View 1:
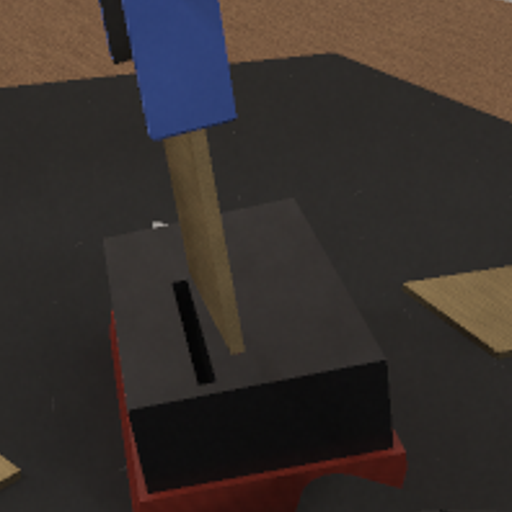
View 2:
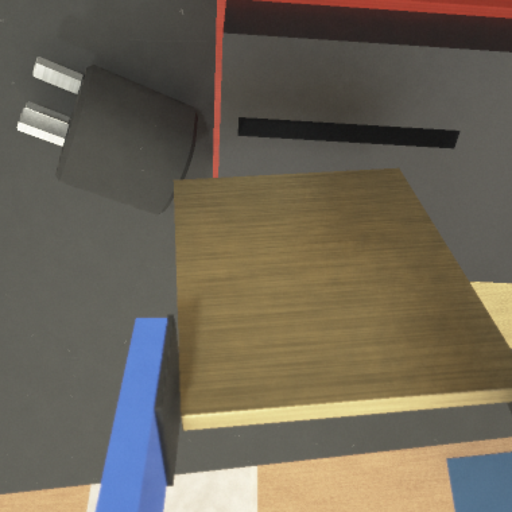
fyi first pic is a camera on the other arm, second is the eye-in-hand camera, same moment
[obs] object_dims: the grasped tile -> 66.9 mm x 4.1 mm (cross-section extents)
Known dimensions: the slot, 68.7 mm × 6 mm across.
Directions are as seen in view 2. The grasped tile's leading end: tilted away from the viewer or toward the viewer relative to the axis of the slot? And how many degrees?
2° toward

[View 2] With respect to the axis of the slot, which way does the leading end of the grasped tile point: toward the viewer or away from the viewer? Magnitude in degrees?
2° toward

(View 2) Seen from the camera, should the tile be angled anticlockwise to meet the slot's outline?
No

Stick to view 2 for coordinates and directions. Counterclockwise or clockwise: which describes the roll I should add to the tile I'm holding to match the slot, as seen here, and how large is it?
Clockwise, 4°.

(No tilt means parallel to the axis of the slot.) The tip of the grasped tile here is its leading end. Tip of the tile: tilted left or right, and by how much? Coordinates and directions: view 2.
Left by 6°

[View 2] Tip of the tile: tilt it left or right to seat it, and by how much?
Right by 6°

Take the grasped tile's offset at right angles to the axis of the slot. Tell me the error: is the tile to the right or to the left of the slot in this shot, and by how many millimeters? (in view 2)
To the left, 20.5 millimeters

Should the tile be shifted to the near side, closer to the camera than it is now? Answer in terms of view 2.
Yes

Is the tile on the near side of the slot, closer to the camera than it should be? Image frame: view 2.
No

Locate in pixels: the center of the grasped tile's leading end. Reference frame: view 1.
(214, 308)

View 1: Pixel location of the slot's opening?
(192, 328)

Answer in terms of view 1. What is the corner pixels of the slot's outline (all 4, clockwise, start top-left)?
(171, 282), (187, 279), (216, 382), (198, 385)

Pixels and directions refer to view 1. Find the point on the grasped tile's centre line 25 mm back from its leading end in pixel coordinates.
(201, 238)

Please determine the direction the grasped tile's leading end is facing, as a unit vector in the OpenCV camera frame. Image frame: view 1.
[0.23, 0.90, 0.38]

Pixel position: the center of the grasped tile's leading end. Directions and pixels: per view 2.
(287, 179)

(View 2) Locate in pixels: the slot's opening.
(348, 133)

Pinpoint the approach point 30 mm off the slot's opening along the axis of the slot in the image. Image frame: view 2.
(362, 181)

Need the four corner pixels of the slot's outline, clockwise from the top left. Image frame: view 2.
(238, 117), (460, 130), (454, 148), (237, 135)

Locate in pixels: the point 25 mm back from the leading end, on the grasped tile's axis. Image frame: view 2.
(302, 226)

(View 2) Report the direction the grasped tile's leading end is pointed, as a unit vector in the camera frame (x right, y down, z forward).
[-0.11, -0.67, 0.73]

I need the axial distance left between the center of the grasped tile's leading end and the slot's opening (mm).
17.9

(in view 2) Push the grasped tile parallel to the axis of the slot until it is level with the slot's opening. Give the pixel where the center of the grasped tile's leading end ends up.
(284, 152)

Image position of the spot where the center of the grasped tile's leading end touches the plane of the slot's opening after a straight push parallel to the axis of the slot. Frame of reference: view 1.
(222, 353)
